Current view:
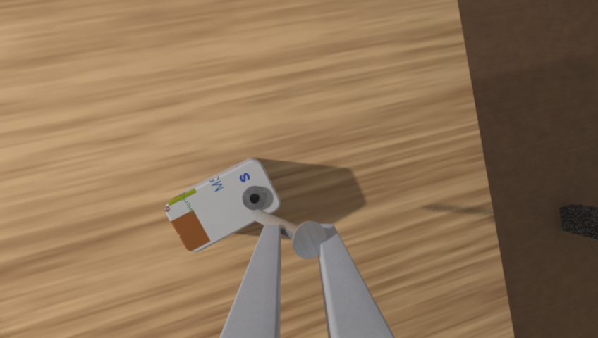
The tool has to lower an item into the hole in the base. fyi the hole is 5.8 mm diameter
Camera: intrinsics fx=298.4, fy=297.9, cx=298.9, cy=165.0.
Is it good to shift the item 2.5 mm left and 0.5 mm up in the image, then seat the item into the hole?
Not yet. That move goes the wrong way. Swing the item's back end 18° left, pivoting on its tip. Shift the item 2.5 mm right and 0.5 mm up in the image. Then guide it straight in.

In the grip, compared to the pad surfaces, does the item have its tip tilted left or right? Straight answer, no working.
Left

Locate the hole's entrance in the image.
(254,198)

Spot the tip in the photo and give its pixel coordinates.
(251,212)

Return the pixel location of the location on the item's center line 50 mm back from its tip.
(307,239)

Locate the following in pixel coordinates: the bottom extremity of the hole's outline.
(254,203)

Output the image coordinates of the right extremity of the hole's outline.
(259,198)

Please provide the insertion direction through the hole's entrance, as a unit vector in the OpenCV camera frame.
[-0.18, -0.06, 0.98]

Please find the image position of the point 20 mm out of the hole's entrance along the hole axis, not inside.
(256,205)

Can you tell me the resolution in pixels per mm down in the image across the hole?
1.8

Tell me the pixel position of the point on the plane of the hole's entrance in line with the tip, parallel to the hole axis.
(250,199)
